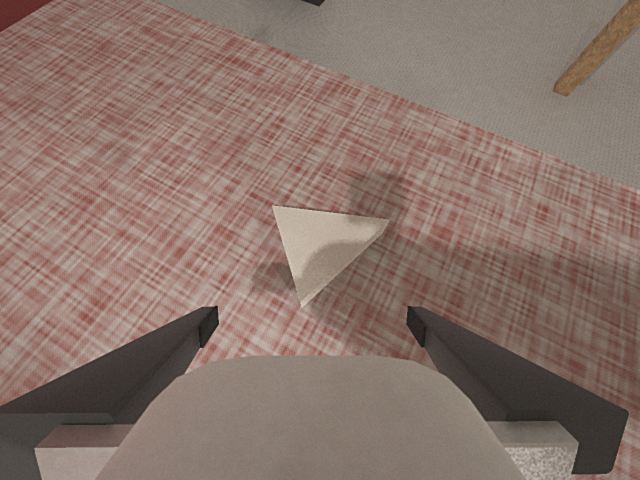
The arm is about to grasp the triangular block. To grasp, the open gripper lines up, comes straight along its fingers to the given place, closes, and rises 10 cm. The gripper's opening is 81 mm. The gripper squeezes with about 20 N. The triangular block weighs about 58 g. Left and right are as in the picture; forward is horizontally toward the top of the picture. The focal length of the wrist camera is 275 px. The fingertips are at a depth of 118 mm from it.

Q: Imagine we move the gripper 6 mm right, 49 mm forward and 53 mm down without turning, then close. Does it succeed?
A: No

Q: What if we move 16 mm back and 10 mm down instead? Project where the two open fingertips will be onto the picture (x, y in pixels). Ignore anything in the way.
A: (220, 356) and (403, 355)

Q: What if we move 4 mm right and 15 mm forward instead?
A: (233, 280) and (412, 281)
